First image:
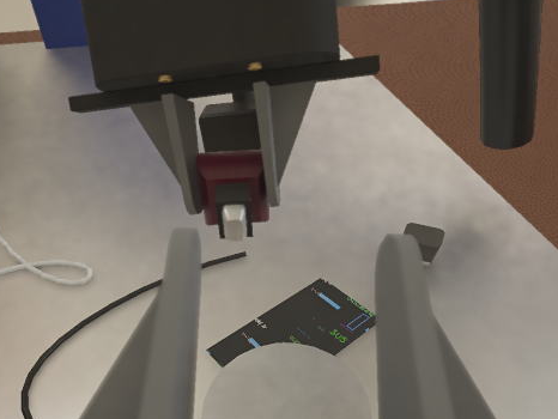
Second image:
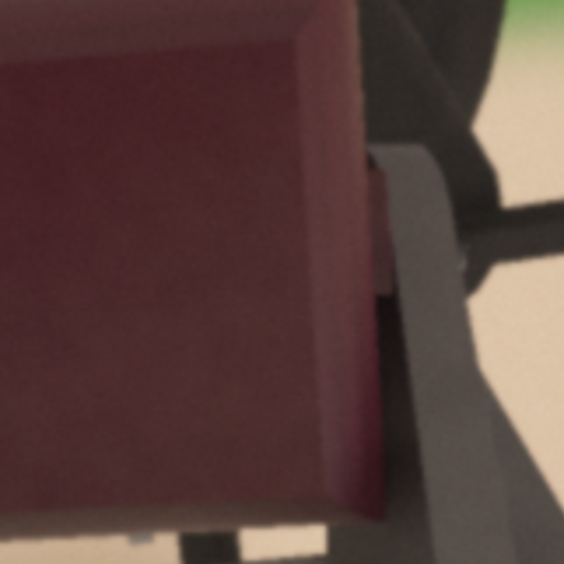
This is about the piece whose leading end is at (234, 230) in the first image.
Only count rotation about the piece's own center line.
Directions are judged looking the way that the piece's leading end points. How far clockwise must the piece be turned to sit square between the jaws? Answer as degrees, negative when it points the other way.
7
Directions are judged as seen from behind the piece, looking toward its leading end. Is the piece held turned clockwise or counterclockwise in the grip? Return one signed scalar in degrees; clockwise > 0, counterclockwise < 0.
-7
